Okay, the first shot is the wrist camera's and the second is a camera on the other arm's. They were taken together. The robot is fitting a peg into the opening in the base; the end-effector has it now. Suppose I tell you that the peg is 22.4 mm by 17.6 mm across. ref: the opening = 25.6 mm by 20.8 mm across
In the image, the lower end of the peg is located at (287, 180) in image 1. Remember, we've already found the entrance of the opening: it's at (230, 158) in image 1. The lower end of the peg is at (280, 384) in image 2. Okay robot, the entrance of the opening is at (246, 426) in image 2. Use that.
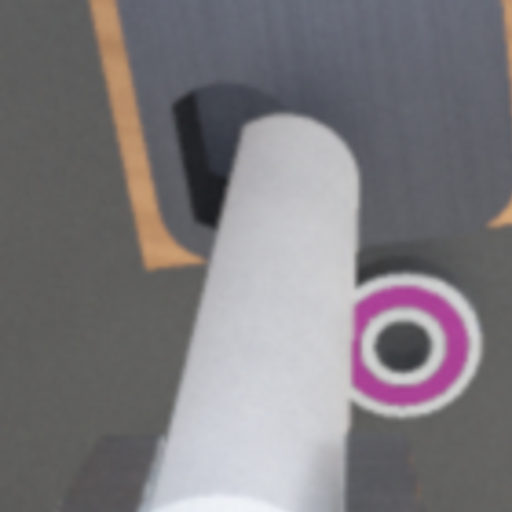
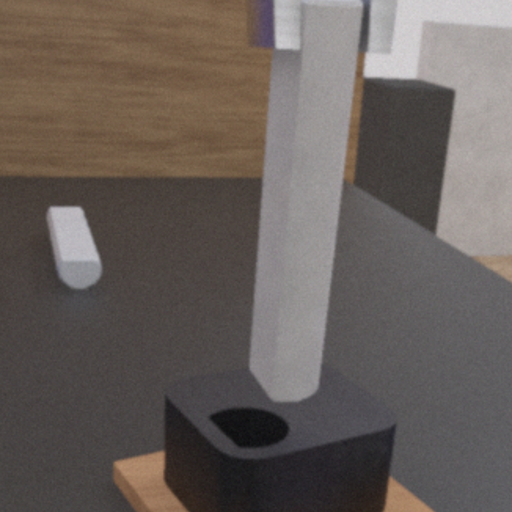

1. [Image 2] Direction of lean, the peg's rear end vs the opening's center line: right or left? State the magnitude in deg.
1.0 degrees right
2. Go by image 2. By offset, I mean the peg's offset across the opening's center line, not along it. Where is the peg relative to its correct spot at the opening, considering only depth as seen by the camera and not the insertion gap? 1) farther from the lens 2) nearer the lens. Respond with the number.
1
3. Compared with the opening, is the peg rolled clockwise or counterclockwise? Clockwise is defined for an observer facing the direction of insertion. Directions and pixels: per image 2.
Clockwise
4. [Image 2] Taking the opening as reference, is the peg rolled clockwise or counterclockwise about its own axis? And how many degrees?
7.7 degrees clockwise
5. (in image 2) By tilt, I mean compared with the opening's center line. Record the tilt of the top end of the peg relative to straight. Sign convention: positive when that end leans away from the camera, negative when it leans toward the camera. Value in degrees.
-5.0°
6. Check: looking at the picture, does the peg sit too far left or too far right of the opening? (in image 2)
Too far right
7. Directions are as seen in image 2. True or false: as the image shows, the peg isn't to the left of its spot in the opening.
True
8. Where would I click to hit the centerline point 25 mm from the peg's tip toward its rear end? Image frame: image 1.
(277, 244)
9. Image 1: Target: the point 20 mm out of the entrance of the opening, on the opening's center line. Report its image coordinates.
(220, 194)
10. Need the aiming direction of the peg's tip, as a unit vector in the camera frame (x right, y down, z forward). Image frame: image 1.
[-0.07, -0.46, 0.88]
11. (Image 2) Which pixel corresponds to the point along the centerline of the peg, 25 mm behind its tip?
(287, 308)
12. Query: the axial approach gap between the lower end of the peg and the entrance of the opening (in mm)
12.6
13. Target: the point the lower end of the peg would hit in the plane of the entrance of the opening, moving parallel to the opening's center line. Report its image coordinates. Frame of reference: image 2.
(277, 422)
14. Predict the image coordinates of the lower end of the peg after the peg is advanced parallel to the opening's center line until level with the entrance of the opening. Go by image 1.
(290, 158)
